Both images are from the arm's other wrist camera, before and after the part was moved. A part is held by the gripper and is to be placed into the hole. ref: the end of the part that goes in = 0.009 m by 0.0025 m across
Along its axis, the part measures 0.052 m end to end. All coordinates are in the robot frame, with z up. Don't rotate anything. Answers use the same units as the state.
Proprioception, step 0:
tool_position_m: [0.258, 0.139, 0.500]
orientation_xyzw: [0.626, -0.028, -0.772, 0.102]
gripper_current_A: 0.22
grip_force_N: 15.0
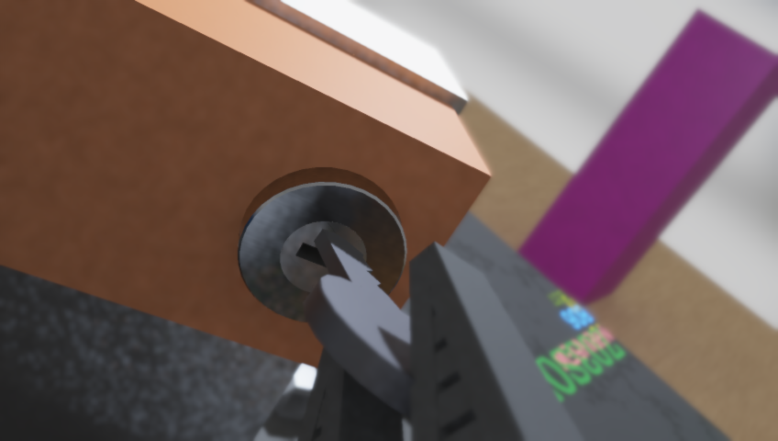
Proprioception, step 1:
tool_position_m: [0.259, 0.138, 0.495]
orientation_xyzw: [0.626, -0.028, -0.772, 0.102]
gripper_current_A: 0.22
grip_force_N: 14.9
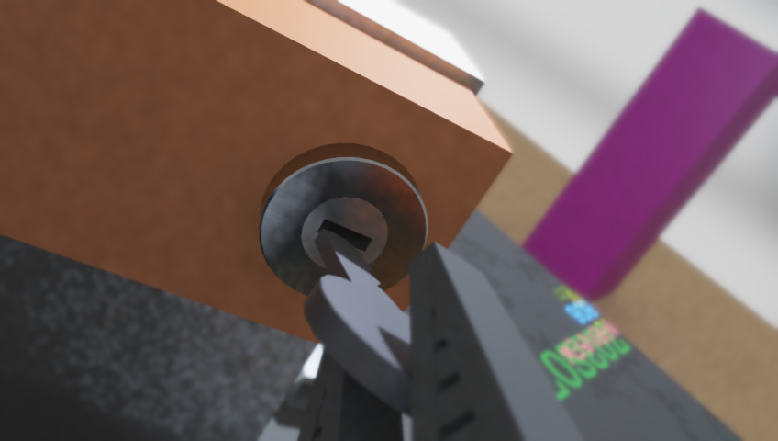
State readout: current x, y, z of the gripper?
[0.259, 0.138, 0.495]
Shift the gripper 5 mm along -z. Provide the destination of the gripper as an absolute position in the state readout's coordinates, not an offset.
[0.259, 0.138, 0.490]
